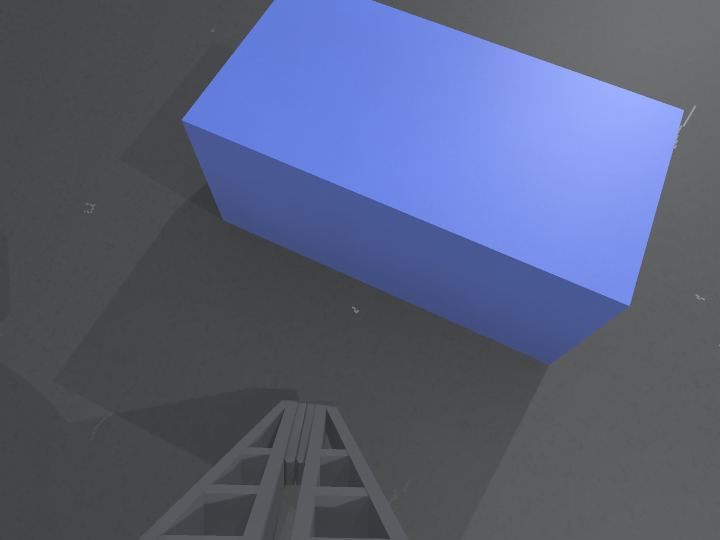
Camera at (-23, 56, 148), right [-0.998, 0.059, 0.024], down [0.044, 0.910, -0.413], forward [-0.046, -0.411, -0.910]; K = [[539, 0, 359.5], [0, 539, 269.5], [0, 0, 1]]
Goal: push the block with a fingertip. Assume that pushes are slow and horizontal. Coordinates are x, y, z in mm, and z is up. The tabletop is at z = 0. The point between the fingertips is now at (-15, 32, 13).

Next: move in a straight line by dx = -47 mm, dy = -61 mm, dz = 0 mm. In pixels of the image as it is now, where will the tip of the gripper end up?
(463, 192)

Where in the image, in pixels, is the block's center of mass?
(424, 172)

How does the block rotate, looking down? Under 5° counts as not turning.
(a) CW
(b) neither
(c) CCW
c

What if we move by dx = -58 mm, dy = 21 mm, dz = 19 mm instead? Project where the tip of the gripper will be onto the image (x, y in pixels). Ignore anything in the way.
(588, 483)

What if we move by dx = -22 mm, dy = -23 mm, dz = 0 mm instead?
(389, 319)

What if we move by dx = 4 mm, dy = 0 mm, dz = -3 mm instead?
(291, 414)
